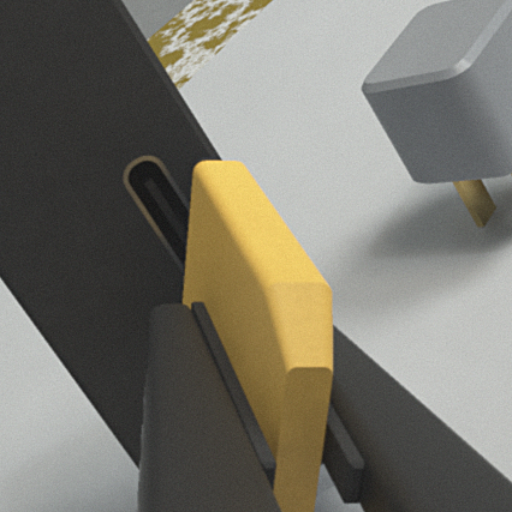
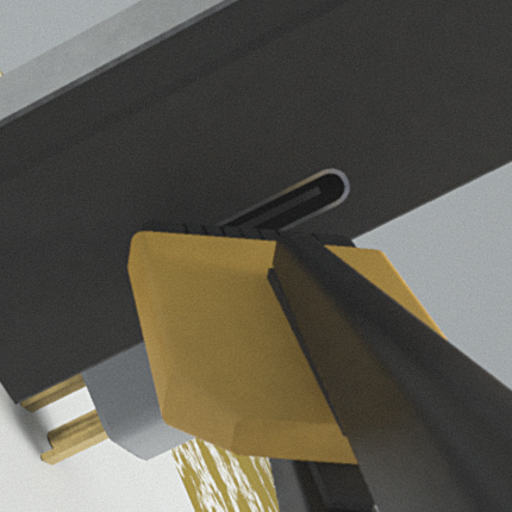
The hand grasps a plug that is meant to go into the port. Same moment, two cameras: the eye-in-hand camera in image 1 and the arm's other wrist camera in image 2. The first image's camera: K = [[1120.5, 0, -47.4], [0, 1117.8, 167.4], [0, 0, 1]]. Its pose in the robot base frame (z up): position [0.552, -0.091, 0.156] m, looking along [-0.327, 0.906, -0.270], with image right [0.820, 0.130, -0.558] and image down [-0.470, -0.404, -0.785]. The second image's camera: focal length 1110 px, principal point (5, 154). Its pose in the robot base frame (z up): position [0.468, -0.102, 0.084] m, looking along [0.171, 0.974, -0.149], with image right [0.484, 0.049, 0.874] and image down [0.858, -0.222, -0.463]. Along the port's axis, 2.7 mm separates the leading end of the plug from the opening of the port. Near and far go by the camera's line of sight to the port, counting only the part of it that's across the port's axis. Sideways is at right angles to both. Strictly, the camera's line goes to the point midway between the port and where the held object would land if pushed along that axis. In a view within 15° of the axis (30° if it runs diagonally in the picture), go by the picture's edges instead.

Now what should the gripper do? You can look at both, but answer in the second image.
Swing the plug's back end 4° away from the camera, pivoting on its leading end. Twist it 34° counterclockwise, as seen from its back end. Then push it straight in.
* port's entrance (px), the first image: (193, 249)
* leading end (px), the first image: (198, 258)
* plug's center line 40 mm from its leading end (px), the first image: (275, 416)
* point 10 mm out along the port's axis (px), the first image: (211, 277)
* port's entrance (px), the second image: (243, 231)
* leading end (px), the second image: (245, 240)
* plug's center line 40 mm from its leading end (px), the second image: (320, 396)
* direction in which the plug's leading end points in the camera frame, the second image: [0.00, -0.35, 0.94]
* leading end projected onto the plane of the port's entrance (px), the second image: (241, 232)
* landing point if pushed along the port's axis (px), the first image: (194, 251)
